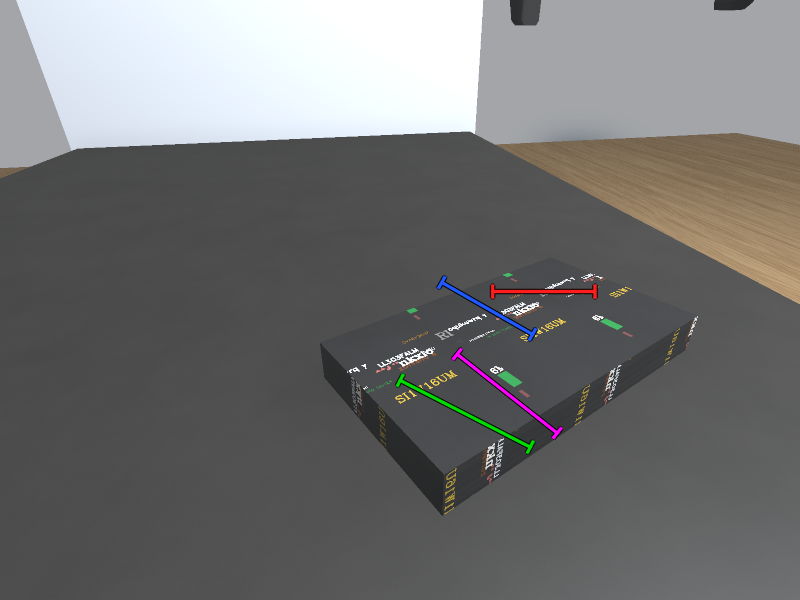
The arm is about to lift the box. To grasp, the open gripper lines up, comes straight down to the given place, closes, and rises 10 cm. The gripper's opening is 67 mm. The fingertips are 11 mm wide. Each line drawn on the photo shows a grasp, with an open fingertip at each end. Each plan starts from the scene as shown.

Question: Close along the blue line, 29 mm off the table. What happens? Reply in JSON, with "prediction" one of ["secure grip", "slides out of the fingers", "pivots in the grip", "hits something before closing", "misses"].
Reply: {"prediction": "misses"}

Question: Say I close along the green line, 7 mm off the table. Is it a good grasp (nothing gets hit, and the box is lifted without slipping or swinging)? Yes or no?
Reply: No
